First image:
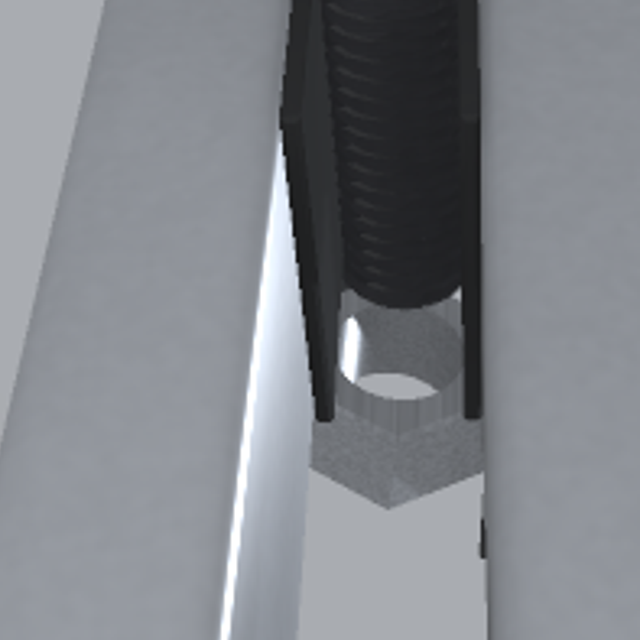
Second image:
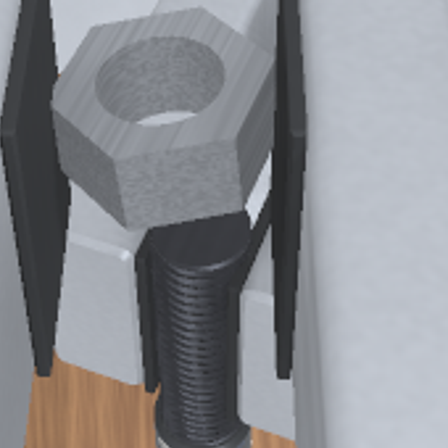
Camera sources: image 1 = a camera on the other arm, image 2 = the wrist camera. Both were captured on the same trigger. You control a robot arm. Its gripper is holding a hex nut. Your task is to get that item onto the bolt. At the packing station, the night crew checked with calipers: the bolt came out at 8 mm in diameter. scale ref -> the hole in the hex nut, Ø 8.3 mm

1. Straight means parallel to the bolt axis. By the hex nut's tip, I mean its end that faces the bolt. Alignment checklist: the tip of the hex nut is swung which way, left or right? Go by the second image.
right

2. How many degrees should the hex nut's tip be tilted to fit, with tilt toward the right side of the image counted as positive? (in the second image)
-5°

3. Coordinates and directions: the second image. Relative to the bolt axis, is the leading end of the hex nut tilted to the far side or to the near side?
Near side

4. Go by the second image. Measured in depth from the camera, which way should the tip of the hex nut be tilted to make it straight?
Away from the camera

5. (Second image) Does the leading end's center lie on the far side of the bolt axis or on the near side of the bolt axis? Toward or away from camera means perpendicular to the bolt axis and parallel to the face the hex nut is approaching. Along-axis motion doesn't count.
Near side

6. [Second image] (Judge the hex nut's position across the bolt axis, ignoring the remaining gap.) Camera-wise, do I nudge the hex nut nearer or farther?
farther
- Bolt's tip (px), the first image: (407, 261)
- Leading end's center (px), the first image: (399, 350)
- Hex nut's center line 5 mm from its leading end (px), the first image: (393, 402)
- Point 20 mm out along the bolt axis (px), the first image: (417, 464)
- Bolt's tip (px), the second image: (200, 226)
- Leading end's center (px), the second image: (171, 154)
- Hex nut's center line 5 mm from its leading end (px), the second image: (163, 99)
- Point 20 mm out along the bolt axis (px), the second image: (198, 41)
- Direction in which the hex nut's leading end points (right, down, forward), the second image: [0.12, 0.69, 0.72]
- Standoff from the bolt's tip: 11.5 mm
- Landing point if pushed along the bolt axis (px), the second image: (175, 251)
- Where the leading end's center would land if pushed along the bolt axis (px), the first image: (392, 225)

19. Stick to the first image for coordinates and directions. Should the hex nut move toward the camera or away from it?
toward

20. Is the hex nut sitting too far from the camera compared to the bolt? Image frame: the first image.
Yes
